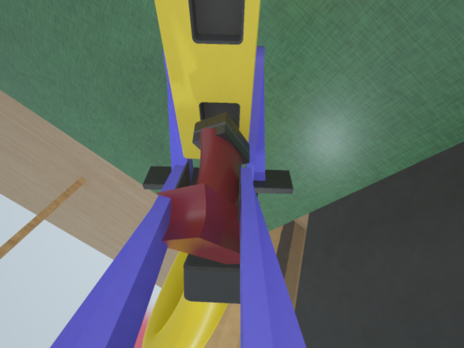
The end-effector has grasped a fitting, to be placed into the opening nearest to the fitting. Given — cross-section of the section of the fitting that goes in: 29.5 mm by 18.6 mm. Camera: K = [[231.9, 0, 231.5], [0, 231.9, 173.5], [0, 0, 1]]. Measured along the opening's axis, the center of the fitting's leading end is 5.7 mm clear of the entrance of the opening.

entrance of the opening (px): [220, 128]
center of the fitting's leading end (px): [223, 133]
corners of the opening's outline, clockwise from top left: [200, 103], [238, 104], [236, 149], [204, 148]
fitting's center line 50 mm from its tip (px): [218, 222]
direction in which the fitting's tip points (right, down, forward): [0.03, -0.88, 0.47]
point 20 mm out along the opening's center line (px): [217, 151]
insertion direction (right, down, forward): [0.03, -0.73, 0.68]
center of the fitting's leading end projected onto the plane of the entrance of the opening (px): [224, 127]
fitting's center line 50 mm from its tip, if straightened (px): [217, 208]
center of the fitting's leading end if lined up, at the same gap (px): [219, 134]

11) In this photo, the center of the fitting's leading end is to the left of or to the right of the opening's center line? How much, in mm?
right, 2.4 mm

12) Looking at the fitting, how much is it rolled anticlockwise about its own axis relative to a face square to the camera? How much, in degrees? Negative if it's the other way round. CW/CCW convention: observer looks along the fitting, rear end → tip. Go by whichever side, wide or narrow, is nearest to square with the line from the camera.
30.8

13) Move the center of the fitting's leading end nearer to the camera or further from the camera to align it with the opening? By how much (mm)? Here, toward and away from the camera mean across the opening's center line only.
further, 1.3 mm

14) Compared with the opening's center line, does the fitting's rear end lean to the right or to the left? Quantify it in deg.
right, 1.4°

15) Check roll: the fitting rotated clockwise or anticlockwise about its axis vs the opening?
anticlockwise

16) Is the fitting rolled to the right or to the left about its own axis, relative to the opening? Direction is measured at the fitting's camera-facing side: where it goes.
left

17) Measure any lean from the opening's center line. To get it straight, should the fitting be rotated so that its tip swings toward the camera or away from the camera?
Away from the camera

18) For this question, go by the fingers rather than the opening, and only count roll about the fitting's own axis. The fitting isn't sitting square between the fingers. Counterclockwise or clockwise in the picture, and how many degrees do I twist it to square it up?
Clockwise, 27.0°
